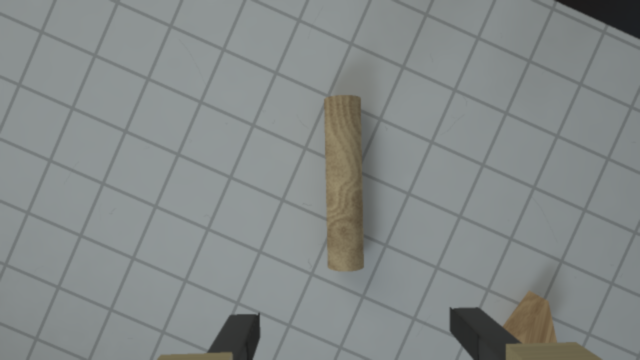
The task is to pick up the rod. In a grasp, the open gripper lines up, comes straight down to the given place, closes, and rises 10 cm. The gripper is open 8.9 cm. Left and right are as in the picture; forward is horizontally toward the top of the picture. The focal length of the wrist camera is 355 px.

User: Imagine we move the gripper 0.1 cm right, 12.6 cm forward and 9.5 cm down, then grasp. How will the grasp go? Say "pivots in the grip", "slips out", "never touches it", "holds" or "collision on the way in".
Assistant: holds

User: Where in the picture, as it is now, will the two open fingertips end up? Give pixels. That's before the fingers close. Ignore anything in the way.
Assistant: (281, 97) and (402, 94)

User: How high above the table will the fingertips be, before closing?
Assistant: 1.2 cm
